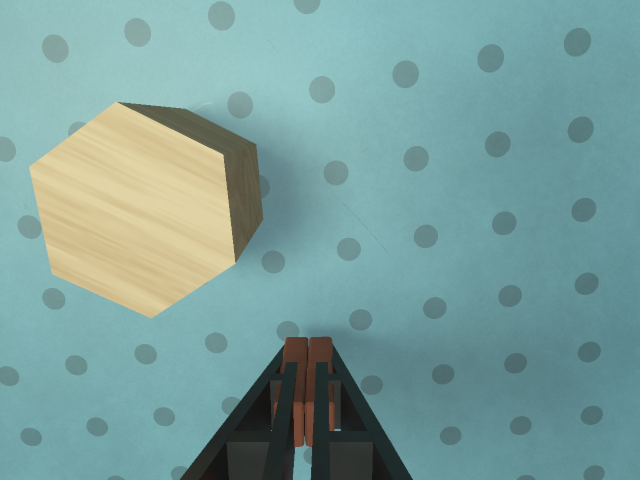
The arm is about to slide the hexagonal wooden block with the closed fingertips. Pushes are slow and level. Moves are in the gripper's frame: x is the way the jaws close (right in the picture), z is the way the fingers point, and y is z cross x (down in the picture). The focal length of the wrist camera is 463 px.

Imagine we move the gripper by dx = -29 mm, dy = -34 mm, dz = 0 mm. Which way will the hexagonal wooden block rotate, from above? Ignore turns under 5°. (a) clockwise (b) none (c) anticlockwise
a

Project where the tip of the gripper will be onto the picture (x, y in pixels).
[195, 234]
